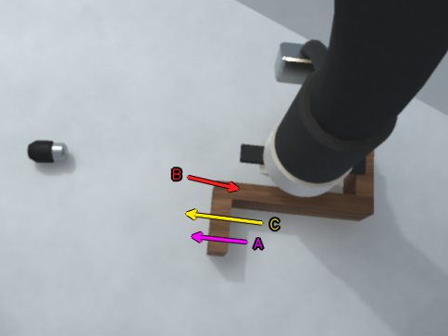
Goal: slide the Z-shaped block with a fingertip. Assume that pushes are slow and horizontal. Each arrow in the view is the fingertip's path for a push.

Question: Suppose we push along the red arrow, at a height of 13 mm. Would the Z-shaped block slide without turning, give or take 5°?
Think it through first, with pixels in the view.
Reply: The push goes from [188, 177] to [236, 188].
In the view, it goes mostly right.
The center of mass is at [289, 201].
The push's line passes through the center of mass.
Pushing right, through the center of mass, slides it with almost no turn.
Answer: Yes
